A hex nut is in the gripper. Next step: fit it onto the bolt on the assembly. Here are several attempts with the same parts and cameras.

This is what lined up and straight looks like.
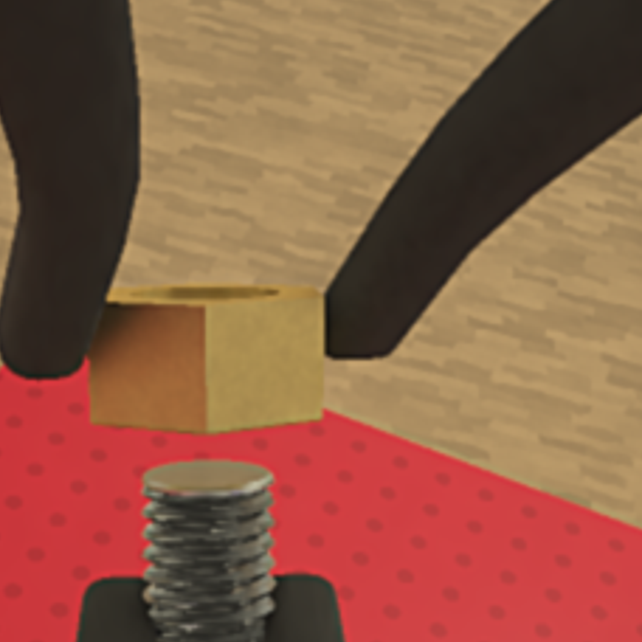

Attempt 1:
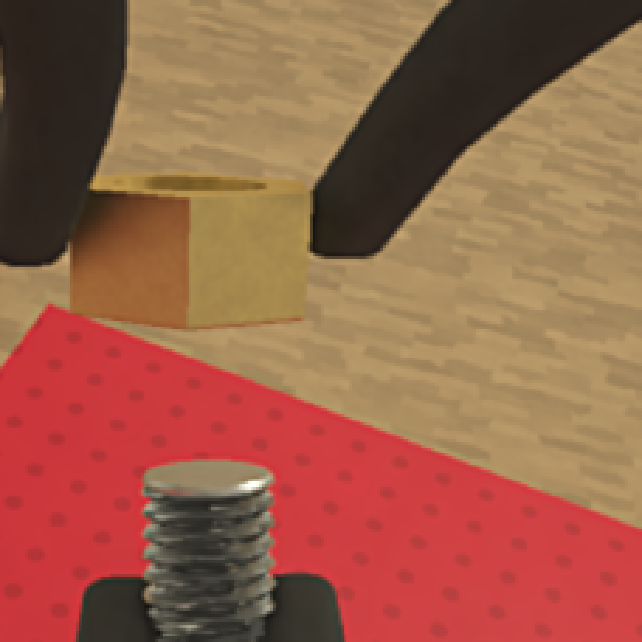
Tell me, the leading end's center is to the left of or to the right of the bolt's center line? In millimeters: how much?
left, 1 mm
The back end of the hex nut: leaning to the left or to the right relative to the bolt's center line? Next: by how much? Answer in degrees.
right, 2°
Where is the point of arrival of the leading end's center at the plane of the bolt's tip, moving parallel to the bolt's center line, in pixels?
[192, 469]

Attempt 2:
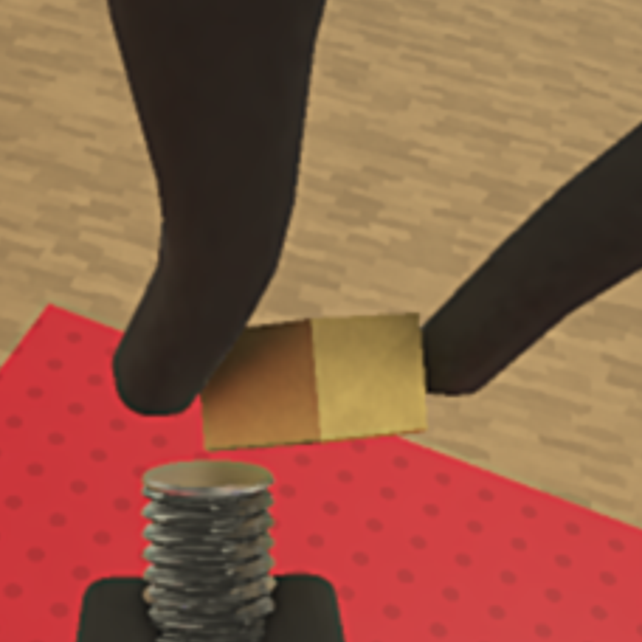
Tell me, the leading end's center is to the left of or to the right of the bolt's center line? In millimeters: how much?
right, 9 mm
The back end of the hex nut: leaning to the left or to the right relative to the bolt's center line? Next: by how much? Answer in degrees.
left, 5°
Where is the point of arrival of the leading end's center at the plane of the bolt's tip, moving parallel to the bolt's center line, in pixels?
[311, 462]

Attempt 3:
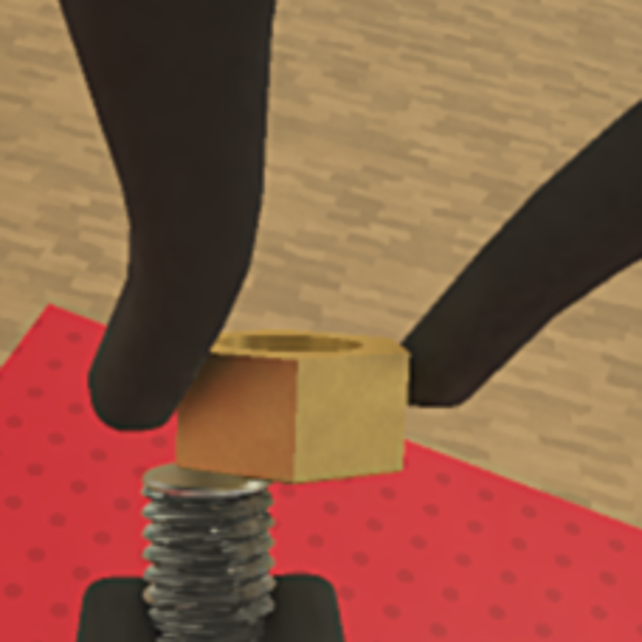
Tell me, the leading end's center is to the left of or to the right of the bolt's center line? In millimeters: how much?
right, 7 mm
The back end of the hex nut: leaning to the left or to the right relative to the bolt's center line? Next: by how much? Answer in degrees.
right, 2°
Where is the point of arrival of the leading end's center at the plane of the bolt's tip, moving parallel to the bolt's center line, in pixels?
[285, 467]

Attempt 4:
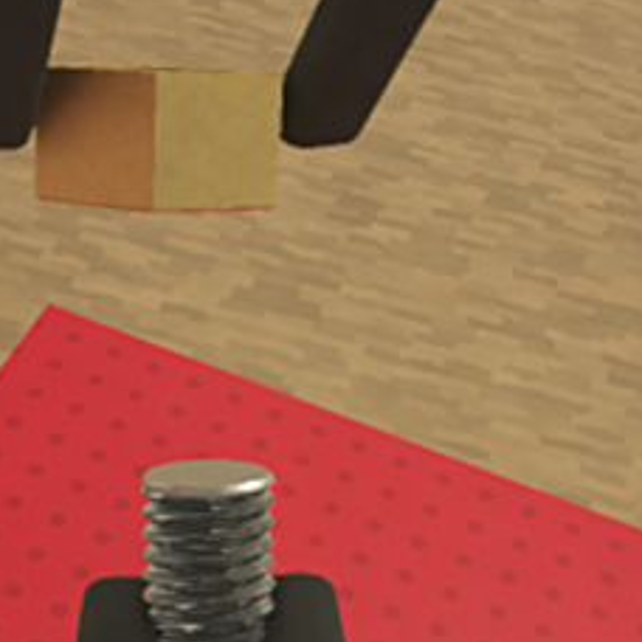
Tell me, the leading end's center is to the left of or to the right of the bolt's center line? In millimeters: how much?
left, 4 mm
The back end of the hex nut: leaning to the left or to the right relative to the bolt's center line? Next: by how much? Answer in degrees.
right, 3°
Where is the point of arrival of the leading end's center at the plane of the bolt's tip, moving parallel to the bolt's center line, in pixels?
[164, 470]

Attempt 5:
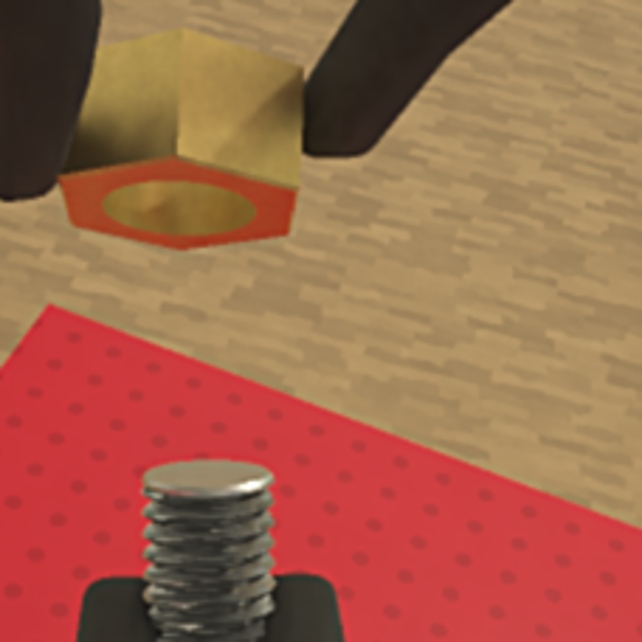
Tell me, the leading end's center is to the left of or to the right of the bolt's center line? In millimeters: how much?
left, 2 mm
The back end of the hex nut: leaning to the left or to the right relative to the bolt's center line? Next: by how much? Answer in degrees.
right, 3°
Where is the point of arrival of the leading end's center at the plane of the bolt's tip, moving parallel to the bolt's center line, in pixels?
[184, 474]

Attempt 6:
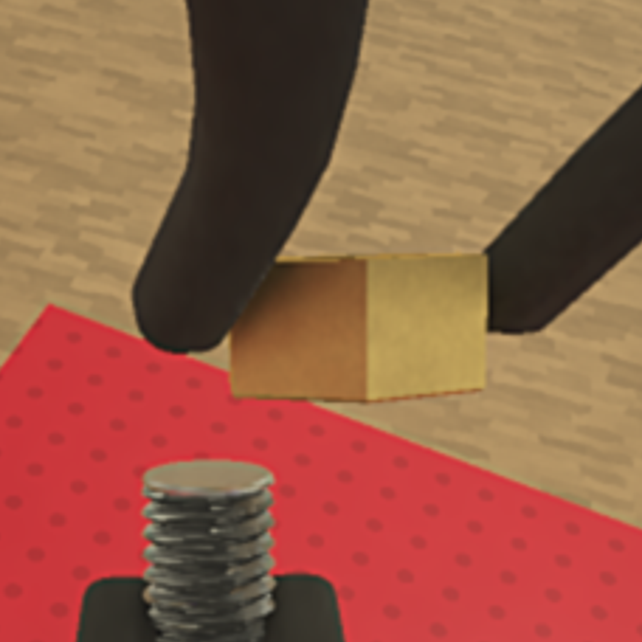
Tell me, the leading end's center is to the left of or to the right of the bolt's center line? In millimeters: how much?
right, 12 mm
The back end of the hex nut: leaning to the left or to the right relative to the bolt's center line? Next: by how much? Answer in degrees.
left, 1°
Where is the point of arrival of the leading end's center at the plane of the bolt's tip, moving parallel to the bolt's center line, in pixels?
[349, 493]

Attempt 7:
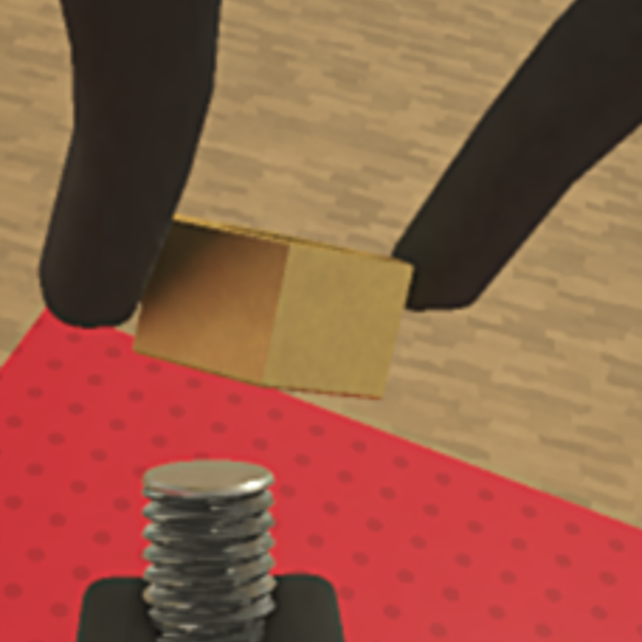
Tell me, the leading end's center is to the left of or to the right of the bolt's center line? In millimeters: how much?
right, 4 mm
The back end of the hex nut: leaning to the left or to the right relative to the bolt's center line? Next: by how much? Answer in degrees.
right, 12°
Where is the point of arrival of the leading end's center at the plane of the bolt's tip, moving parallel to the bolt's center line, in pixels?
[255, 496]
